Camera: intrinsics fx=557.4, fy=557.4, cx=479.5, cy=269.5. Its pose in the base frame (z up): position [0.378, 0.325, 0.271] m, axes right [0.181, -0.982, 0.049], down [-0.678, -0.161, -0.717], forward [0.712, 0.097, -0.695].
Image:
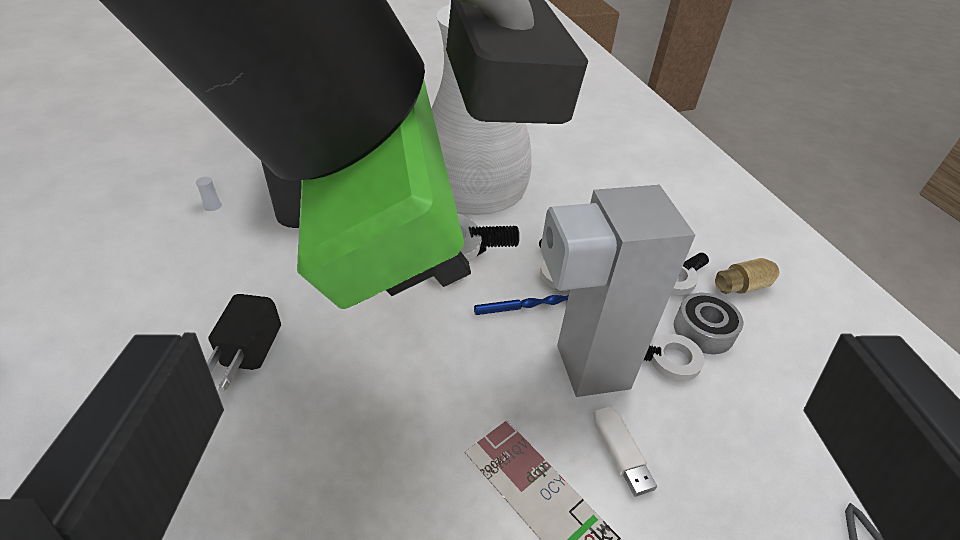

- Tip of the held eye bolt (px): [516, 236]
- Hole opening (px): [549, 237]
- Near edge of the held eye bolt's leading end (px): [519, 235]
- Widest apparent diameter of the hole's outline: 23 px
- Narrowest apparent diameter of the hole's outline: 7 px
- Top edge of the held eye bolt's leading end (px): [516, 225]
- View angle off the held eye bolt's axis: 73°
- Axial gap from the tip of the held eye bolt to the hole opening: 16 mm
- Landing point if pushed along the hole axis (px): [549, 233]
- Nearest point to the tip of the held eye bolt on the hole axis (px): [516, 240]
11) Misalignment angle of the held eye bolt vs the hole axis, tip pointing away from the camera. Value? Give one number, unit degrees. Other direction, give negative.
4
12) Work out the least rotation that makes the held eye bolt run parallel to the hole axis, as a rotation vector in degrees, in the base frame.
[-5, -2, 0]
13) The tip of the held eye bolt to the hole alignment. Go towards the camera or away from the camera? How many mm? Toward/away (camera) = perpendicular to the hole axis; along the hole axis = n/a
0 mm
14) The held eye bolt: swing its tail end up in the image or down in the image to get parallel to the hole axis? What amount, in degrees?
Down, 4°
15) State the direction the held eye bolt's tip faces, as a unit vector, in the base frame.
[0.37, -0.93, -0.09]
